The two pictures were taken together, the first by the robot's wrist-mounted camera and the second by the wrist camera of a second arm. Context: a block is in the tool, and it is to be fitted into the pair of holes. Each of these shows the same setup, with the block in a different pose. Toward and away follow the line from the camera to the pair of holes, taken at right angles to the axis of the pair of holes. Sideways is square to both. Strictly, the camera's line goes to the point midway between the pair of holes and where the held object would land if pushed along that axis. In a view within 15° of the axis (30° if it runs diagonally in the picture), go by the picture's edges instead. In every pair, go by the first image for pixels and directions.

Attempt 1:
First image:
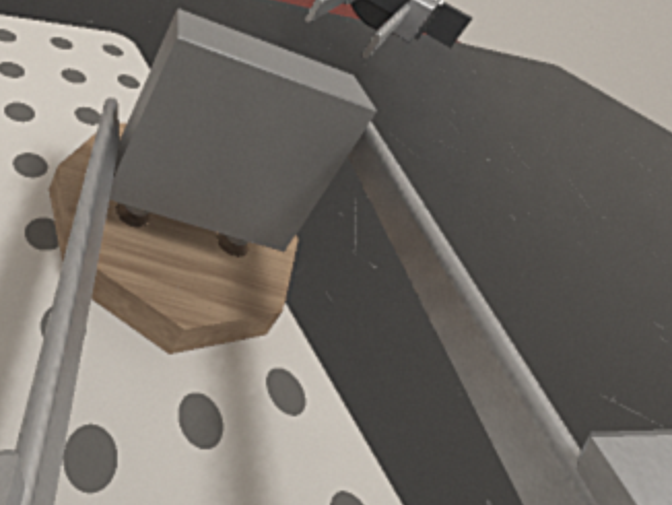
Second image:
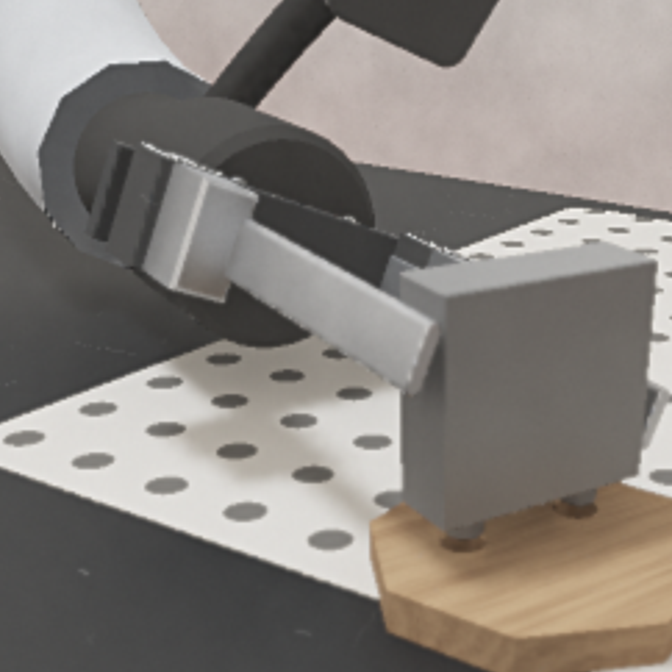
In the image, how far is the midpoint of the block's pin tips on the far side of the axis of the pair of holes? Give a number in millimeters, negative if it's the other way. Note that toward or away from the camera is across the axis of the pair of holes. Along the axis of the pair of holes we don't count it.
0.4
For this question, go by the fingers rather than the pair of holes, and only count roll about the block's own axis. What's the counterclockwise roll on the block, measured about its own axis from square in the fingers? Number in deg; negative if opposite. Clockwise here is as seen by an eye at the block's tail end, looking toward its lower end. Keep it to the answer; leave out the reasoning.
0
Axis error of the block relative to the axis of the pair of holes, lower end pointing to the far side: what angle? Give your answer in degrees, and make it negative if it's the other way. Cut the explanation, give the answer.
0
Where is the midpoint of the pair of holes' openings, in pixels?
(183, 227)
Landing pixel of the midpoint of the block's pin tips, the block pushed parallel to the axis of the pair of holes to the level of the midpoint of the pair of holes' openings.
(183, 226)

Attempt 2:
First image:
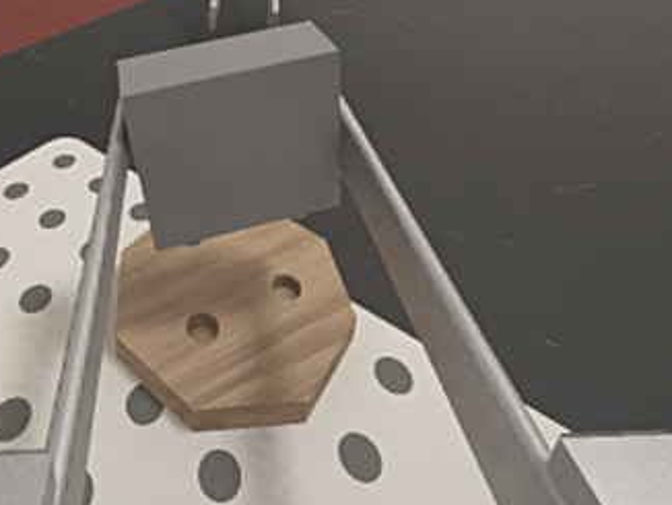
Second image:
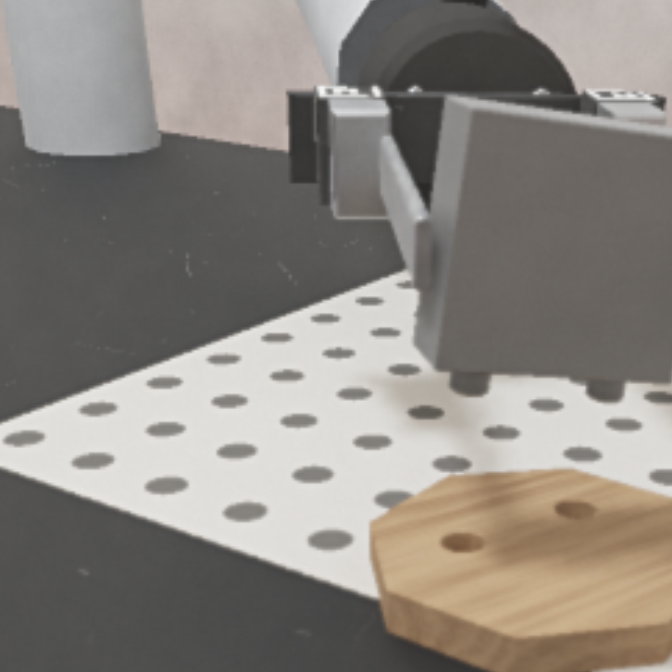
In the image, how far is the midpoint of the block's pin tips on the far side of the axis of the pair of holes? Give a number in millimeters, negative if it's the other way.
1.7
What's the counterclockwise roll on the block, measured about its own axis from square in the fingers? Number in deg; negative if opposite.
9
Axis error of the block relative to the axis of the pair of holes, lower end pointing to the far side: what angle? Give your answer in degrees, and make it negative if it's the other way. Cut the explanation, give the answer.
4
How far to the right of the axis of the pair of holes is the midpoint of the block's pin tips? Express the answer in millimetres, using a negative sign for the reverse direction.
-2.2
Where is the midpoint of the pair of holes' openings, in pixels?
(246, 305)
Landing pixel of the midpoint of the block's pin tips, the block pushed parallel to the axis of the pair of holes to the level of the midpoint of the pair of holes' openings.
(239, 299)

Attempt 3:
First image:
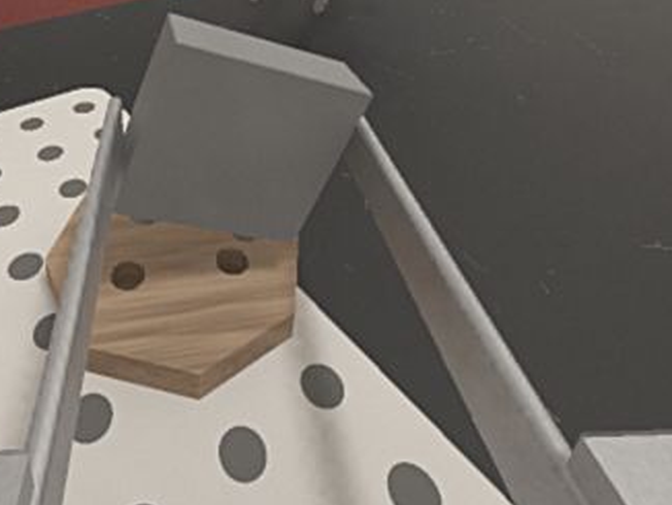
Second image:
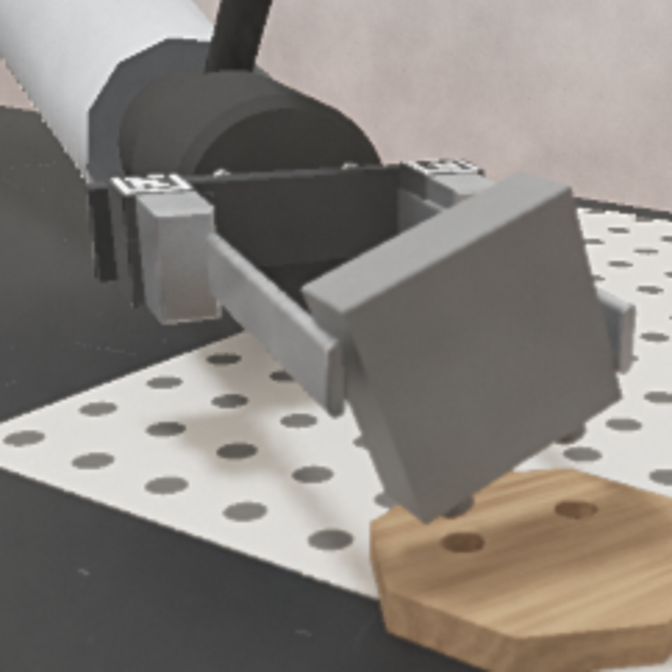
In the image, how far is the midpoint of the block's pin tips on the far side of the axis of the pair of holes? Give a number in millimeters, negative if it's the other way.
1.9
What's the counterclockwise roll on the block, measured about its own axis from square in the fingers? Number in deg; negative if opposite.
7
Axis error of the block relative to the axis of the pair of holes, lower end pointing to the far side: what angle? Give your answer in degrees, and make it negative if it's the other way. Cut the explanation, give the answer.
-2
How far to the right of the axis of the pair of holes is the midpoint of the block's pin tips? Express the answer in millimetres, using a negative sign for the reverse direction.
3.2
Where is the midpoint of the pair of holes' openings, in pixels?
(181, 267)
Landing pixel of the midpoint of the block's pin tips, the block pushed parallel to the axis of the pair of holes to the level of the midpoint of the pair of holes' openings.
(192, 262)

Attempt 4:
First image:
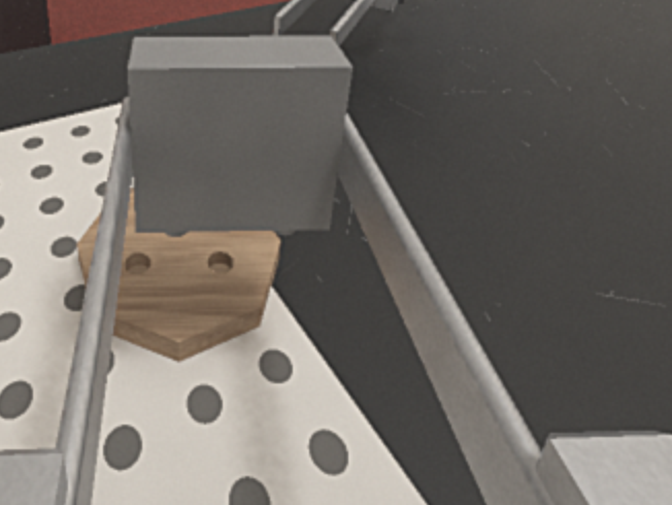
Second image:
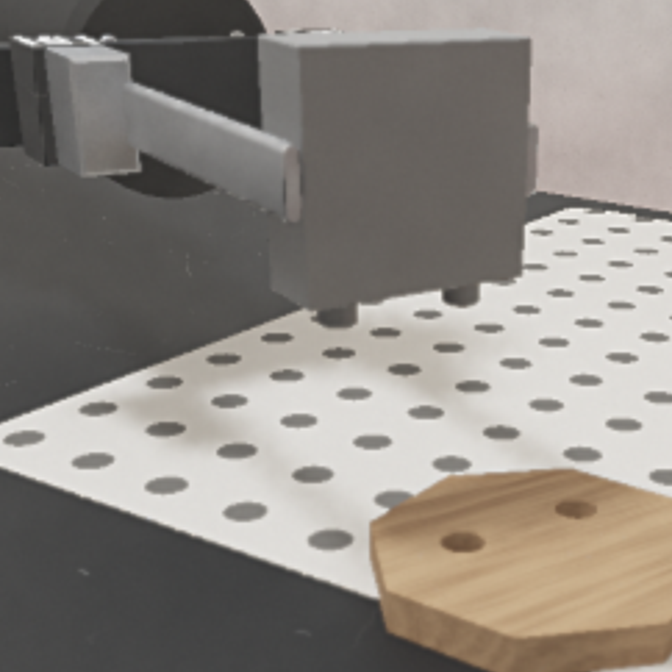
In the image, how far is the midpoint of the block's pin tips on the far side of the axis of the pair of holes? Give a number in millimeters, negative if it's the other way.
-24.8
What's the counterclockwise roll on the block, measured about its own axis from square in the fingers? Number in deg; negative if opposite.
0
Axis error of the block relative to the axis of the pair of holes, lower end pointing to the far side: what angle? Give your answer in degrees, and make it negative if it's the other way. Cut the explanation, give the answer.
0
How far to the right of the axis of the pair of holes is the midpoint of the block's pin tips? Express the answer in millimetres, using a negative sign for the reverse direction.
15.3
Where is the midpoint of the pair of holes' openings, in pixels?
(179, 262)
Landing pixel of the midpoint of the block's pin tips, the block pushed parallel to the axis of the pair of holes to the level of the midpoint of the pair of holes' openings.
(224, 330)

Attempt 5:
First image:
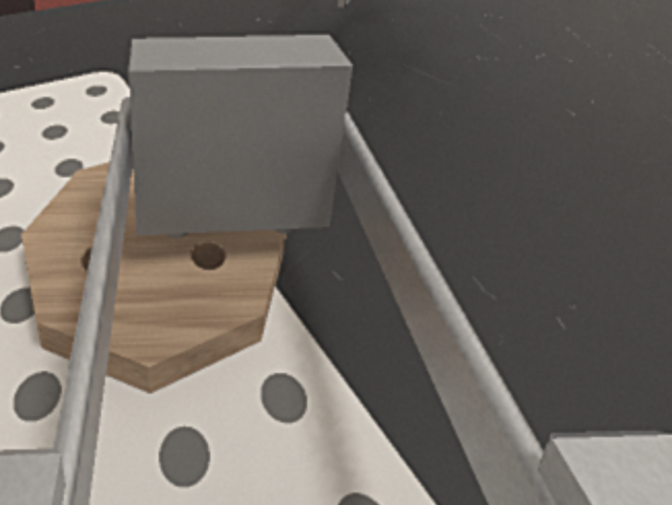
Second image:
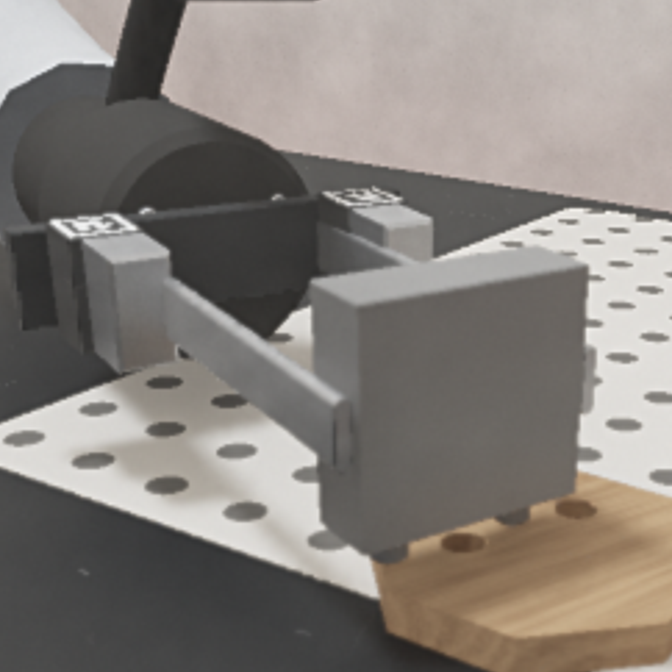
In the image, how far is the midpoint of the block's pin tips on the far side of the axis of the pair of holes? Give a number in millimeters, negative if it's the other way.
5.7
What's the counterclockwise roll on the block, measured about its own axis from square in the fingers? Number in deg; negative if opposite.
2
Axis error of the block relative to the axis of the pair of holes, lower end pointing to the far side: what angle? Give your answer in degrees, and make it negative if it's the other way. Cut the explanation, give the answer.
0
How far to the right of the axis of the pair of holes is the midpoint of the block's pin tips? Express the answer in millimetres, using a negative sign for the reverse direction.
20.5
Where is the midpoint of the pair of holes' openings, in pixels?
(153, 256)
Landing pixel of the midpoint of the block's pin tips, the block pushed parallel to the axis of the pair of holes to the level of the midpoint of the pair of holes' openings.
(228, 240)

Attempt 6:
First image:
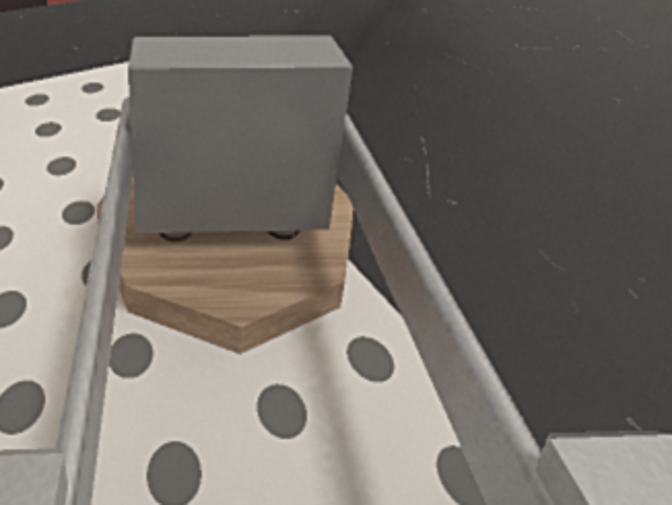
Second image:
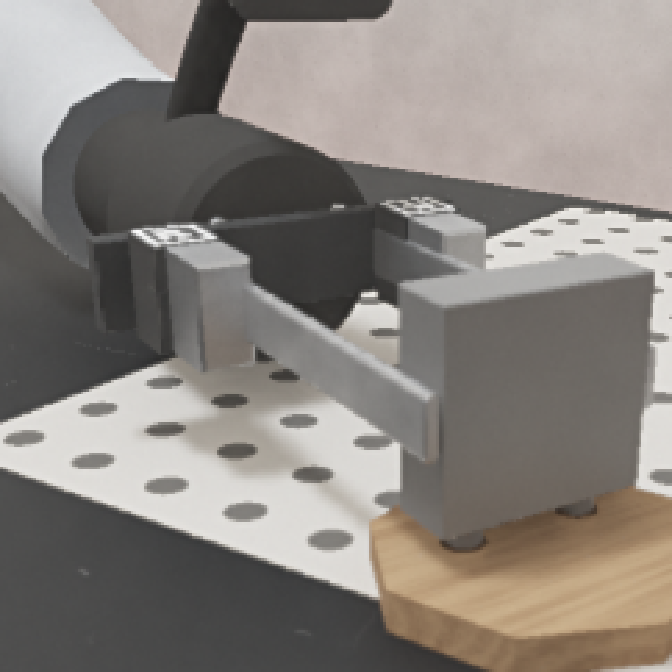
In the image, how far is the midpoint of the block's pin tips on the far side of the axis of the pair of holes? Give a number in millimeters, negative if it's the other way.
0.0
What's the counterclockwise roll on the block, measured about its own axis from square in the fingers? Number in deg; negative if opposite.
0
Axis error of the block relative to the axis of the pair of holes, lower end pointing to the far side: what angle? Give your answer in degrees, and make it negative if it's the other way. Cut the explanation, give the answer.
0
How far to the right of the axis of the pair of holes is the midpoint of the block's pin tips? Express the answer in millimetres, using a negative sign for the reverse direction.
0.0
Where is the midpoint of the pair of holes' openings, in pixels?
(229, 227)
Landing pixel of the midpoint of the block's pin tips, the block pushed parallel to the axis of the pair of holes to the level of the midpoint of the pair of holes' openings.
(229, 227)
